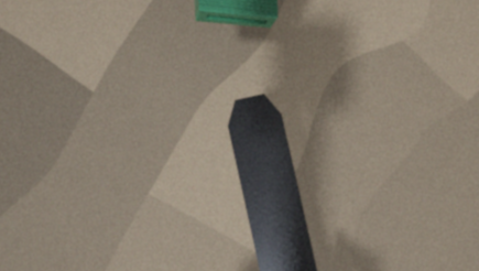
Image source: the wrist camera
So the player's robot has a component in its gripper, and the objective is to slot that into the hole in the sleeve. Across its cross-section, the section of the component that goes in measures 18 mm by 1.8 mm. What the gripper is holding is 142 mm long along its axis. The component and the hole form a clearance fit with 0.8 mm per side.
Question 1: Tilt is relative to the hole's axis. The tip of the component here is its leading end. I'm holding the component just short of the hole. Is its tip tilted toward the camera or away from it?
Away from the camera.

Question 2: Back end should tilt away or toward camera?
away

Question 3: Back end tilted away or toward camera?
toward

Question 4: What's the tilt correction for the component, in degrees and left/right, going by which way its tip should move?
9° right

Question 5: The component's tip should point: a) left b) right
b

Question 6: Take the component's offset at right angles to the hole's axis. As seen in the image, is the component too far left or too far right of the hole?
Too far right

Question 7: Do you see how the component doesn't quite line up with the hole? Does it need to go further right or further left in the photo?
It needs to go further left.

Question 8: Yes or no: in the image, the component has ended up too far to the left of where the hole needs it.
No
